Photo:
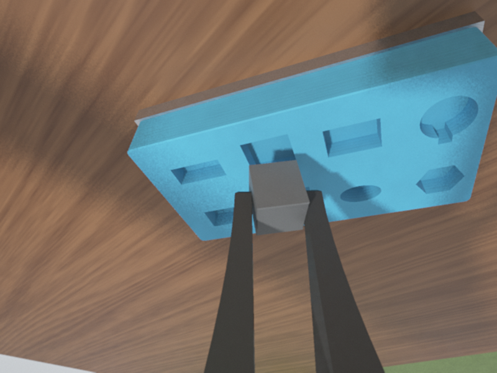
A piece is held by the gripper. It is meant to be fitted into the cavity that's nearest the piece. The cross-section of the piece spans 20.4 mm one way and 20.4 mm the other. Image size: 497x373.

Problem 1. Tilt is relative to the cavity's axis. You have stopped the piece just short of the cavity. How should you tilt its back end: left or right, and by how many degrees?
Left, 11°
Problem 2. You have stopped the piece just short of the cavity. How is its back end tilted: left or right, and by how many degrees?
Right, 11°
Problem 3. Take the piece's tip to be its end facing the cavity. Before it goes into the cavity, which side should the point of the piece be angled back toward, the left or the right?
It should be angled back toward the right.
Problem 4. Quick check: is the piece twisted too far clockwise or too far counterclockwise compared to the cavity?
clockwise
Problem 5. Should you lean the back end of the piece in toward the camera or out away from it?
toward
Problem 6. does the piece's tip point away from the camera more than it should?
no
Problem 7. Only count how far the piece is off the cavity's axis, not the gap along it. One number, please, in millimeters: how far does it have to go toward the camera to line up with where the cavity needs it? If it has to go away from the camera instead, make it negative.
+1.4 mm
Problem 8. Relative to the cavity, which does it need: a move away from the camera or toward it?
toward
